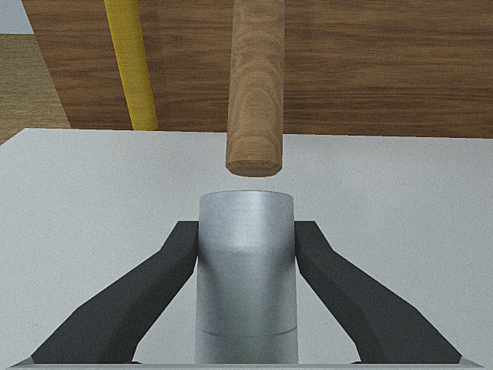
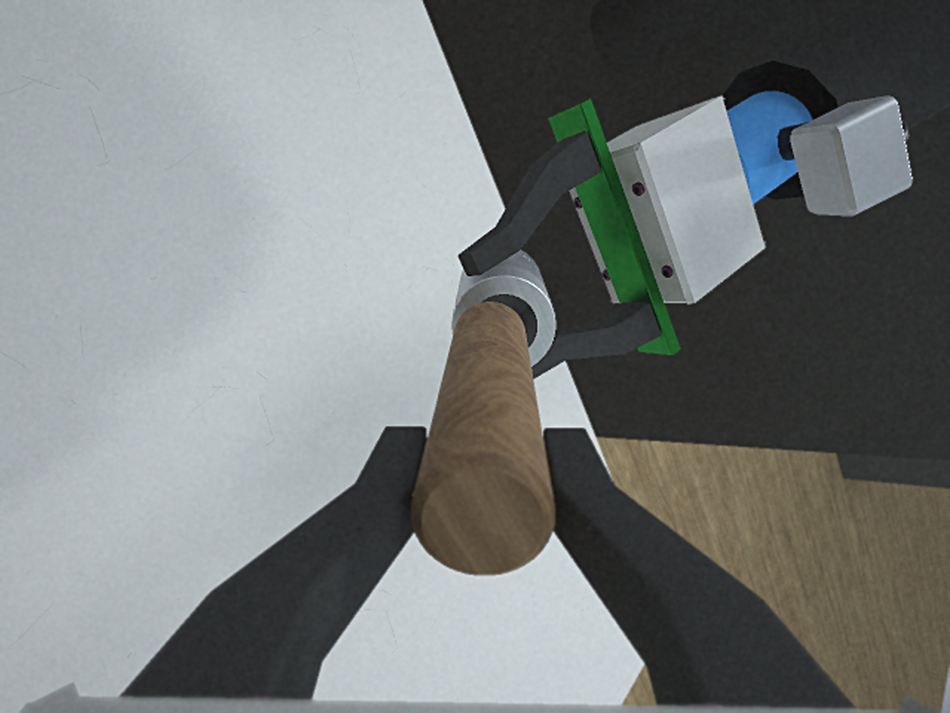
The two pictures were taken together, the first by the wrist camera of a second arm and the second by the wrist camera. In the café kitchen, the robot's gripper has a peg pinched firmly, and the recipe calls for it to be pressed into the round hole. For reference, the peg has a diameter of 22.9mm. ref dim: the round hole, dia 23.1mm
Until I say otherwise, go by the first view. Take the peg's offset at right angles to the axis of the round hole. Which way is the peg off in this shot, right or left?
It's off to the right.

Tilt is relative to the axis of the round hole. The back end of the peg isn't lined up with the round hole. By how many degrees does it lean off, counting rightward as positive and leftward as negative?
+2°

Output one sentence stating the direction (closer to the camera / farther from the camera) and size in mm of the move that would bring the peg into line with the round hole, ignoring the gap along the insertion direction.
Move it 3.8 mm closer to the camera.
